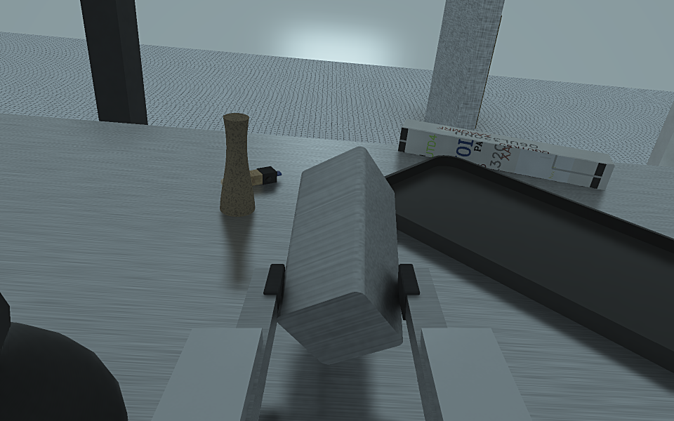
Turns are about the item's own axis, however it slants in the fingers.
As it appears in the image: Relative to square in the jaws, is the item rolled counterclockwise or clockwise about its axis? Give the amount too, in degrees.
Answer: Counterclockwise, 30.1°
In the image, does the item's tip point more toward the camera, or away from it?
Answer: Away
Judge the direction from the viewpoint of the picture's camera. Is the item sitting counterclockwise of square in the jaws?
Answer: Yes
